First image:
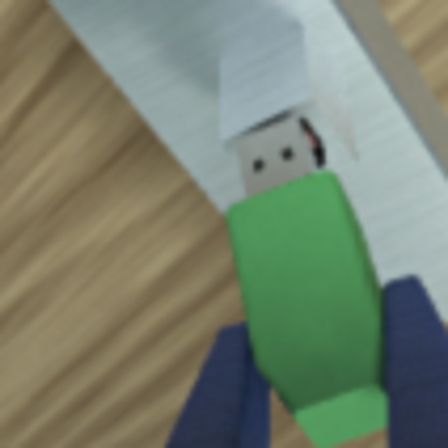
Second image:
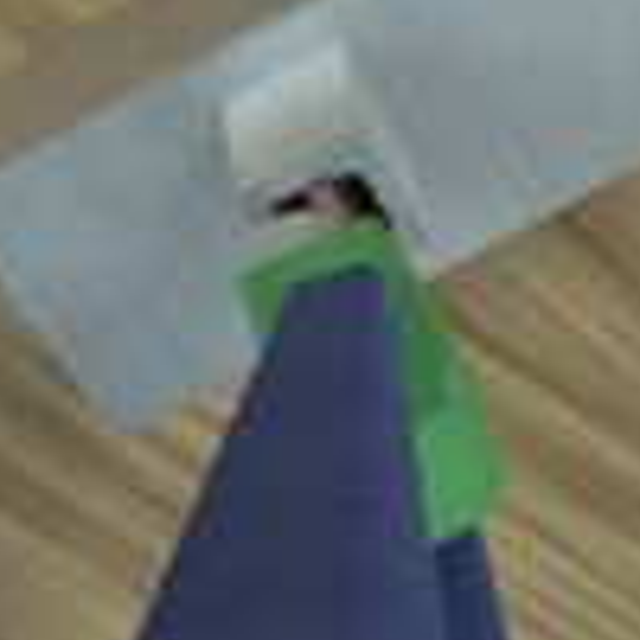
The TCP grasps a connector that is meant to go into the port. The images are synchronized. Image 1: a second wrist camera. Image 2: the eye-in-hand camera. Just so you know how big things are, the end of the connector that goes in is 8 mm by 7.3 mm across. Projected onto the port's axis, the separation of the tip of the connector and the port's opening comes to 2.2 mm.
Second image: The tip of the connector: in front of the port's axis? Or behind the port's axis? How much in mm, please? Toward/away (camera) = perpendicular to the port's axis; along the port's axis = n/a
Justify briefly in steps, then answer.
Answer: The second image: leading end at x=304, y=255, port at x=336, y=221
The first image: leading end at x=275, y=146, port at x=289, y=153
Let g be the gap along the axis, d the offset away from the second image's camera, and s the offset to the right in the second image
s ≈ -3.1 mm
In the second image it looks 2.2 mm out along the axis: 0.5 g + 0.87 d + 0.02 s = 2.2
In the first image it looks -1.6 mm across the axis (right is positive): -0.99 d + 0.12 s = -1.6
Solving: g = 2.4 mm, d = 1.2 mm
So: behind, 1.2 mm

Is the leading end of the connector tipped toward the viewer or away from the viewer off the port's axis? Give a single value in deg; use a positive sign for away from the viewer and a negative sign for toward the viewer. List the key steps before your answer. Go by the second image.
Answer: Leading end at x=304, y=255
10 mm back along its center line: x=328, y=303
If it were straight, that would be at x=316, y=320
The difference has a component of 13.0 px toward the viewer
At about 10.86 px/mm, that's 13.0 / 10.86 = 1.2 mm
Its back end leans asin(1.2 / 10) = 7° that way, so its leading end points away from the viewer
So: 7

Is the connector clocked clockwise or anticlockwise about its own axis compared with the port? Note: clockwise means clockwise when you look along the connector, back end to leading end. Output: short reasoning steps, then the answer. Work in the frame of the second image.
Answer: Across its leading end, its midline runs from x=264, y=272 to x=345, y=237
Matched to the port, that would run from x=267, y=278 to x=342, y=231
So it's rolled about 9° clockwise
So: clockwise

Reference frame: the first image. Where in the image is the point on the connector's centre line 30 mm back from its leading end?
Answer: x=327, y=345

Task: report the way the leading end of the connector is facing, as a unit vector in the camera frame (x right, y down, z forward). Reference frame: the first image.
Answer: [-0.21, -0.67, 0.71]

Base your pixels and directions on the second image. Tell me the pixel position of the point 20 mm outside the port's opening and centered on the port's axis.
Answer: x=365, y=353

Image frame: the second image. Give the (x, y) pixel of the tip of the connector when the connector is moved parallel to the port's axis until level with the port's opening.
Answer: x=302, y=241

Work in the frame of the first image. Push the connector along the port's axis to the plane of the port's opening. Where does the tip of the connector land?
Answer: x=274, y=135
